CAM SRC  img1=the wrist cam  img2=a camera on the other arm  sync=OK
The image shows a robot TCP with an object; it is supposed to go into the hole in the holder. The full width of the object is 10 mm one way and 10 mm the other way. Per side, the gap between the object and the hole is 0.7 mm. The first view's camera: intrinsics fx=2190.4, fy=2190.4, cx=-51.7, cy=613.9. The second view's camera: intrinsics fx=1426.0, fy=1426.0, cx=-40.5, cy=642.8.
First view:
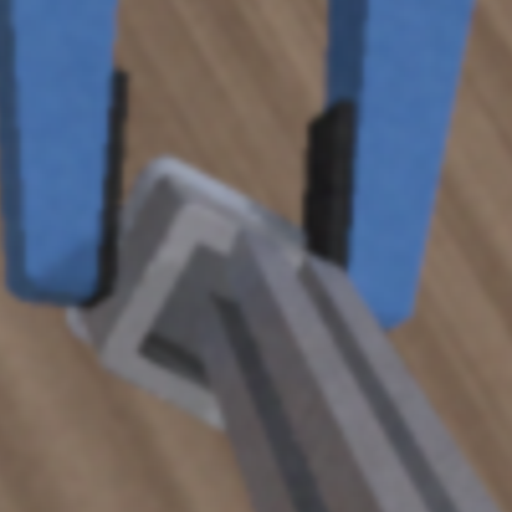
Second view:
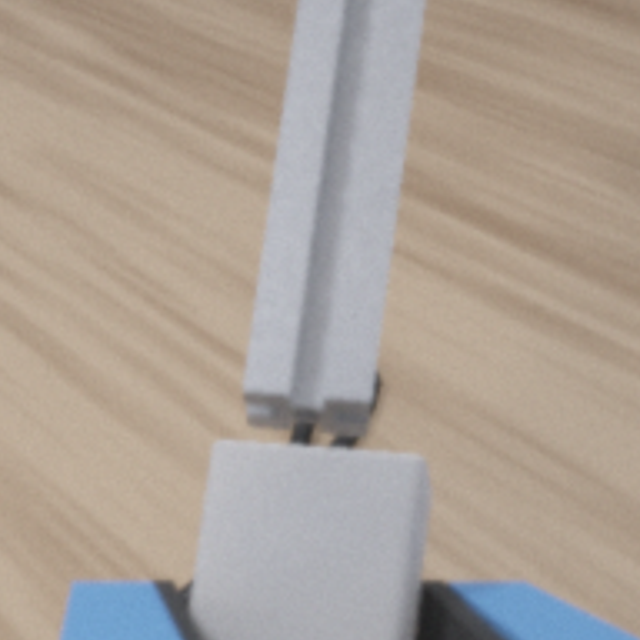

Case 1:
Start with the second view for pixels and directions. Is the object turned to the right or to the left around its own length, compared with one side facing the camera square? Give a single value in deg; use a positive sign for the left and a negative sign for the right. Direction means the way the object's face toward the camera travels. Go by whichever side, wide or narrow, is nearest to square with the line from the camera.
2
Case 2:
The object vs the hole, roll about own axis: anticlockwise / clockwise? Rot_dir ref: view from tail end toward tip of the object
Anticlockwise
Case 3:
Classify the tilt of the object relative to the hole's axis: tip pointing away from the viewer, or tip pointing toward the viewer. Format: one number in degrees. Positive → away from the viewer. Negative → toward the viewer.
-4
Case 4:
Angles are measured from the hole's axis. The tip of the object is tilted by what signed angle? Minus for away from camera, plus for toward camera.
+4°
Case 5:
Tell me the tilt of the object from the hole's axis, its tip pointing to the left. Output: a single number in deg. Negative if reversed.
0
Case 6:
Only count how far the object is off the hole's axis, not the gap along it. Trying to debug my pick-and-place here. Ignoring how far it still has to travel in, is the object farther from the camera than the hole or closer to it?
Closer
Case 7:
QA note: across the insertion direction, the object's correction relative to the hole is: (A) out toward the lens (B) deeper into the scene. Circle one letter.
B
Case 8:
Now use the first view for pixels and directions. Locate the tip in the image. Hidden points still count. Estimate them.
(267, 299)
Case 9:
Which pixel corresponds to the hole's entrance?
(221, 326)
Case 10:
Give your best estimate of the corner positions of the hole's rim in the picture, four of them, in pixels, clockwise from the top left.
(198, 240), (308, 299), (244, 410), (135, 353)
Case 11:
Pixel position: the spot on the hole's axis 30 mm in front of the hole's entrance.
(273, 400)
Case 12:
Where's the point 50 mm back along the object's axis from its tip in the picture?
(357, 485)
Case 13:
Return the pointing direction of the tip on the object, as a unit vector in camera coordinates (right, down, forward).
[0.01, -0.38, 0.92]
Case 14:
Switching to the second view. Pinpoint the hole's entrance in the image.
(326, 466)
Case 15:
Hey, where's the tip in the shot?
(306, 414)
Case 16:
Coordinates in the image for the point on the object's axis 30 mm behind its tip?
(354, 73)
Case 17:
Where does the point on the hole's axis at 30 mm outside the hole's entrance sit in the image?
(374, 120)
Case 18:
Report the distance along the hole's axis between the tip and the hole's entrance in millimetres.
3.4 mm
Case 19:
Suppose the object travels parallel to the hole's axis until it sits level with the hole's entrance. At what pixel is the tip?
(300, 454)
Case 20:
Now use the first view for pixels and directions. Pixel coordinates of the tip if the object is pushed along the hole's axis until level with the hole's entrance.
(261, 293)
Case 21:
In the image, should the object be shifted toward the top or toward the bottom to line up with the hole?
Toward the bottom
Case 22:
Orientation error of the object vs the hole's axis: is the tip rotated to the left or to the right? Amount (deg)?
Right, 2°
